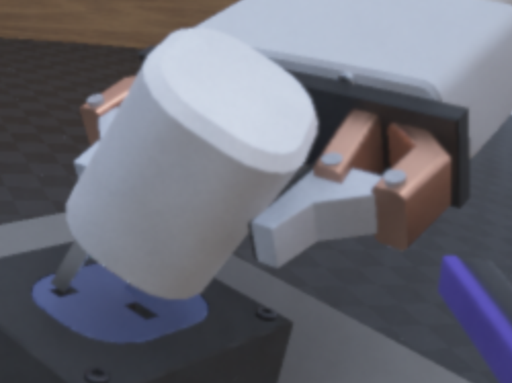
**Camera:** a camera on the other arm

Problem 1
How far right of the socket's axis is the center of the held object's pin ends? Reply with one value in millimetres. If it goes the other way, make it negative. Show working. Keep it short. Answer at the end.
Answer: Tip at [114, 277], socket at [121, 297]
Gap along the axis ≈ 8.1 mm
Pushed straight in, it lands at [109, 306]
Its miss has a component of 10.2 px left
Scale that way ≈ 3.99 px/mm
Offset = 10.2 / 3.99 = 2.6 mm
Final answer: -2.6
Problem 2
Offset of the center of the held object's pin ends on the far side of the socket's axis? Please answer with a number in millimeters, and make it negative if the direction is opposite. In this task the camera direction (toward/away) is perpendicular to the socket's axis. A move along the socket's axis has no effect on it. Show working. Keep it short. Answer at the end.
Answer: Tip at [114, 277], socket at [121, 297]
Gap along the axis ≈ 8.1 mm
Pushed straight in, it lands at [109, 306]
Its miss has a component of 10.3 px toward the camera
Scale that way ≈ 1.83 px/mm
Offset = 10.3 / 1.83 = 5.6 mm
Final answer: -5.6
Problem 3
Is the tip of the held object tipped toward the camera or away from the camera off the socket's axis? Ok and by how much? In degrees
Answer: Away, 20°
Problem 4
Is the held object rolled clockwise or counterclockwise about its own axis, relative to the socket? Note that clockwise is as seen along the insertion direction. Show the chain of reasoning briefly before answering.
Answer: Across its tip, its midline runs from [74, 251] to [153, 303]
Matched to the socket, that would run from [89, 241] to [139, 314]
So it's rolled about 30° counterclockwise
Final answer: Counterclockwise
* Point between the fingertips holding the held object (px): [166, 209]
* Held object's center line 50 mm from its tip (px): [212, 129]
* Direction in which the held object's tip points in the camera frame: [-0.43, 0.62, 0.66]
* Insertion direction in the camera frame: [-0.15, 0.90, 0.41]
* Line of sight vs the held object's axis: 47°
